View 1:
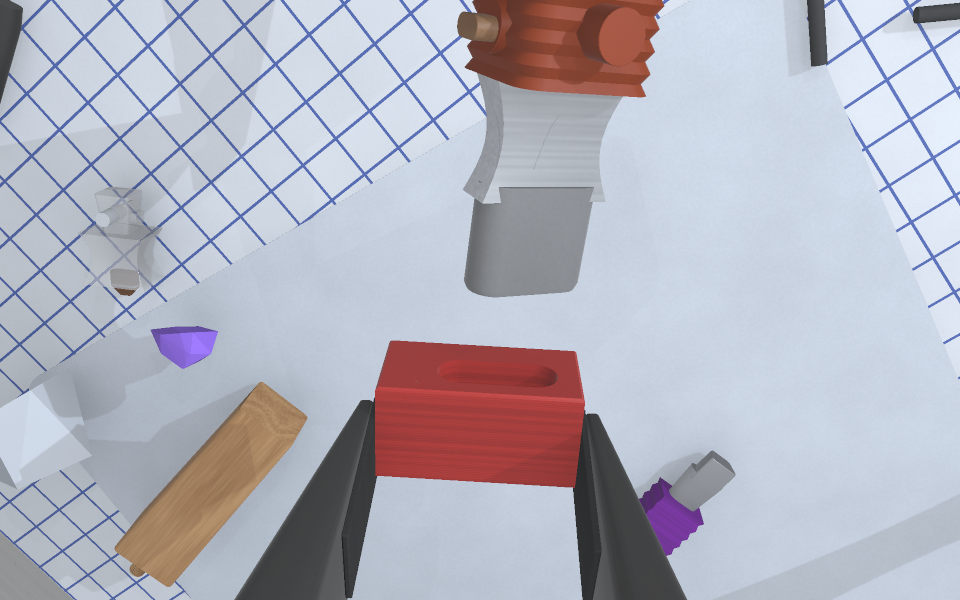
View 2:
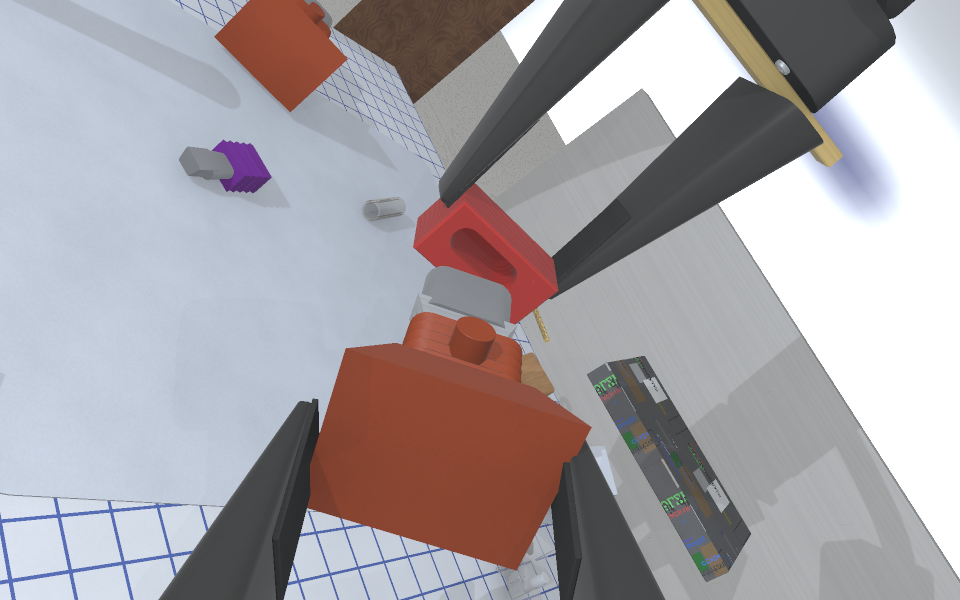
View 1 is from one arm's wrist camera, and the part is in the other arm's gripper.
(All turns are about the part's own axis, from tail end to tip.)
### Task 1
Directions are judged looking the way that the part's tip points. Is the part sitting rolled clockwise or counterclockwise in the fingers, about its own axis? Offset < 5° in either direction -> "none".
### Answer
Clockwise
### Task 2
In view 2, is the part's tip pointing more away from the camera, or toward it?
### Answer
Away
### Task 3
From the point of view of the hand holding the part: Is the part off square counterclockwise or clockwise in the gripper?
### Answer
Clockwise
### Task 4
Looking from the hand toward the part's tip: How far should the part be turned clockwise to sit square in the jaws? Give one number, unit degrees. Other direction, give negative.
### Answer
-14
